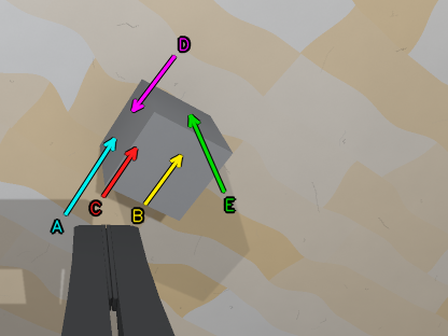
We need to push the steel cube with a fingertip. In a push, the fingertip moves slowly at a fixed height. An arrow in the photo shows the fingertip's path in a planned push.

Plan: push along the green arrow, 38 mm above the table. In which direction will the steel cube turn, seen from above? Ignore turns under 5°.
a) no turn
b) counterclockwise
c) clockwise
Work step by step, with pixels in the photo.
The push goes from [223, 191] to [190, 116].
In the photo, it goes mostly up.
The center of mass is at [160, 149]. Projected to the push's height, it's at [164, 161].
The push's line passes right of the center of mass.
Pushing up, right of the center of mass, turns it counterclockwise.
Answer: b
